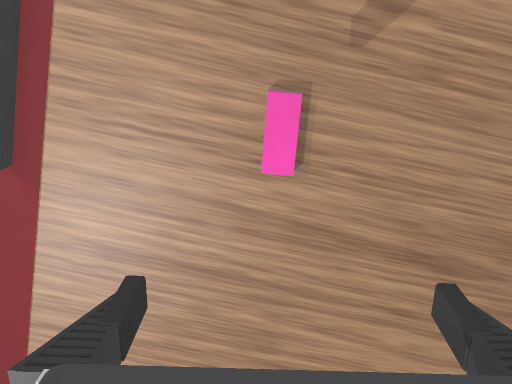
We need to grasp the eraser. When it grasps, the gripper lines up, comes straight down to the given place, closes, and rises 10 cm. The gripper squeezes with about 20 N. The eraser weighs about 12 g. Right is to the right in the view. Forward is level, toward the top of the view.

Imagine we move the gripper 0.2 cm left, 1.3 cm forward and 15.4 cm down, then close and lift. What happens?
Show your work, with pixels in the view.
Open fingertips: (198, 157) and (355, 160)
Their height above the table: 0.7 cm
Way in: clear.
The fingers overlap it by 0.5 cm from their tips.
Width at the pads: 2.2 cm
Once gripped, the pads press on it head-on.
Weight: about 12 g
Center of mass: (280, 133), 1.8 cm horizontally from the middle of where it's gripped
The pads can hold that.
Answer: It's held firmly, and lifts cleanly.

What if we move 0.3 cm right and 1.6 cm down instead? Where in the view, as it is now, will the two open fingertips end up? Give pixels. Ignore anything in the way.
(162, 271) and (425, 277)

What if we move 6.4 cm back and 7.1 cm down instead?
(186, 325) and (376, 330)

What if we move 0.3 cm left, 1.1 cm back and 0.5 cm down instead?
(144, 310) and (416, 317)
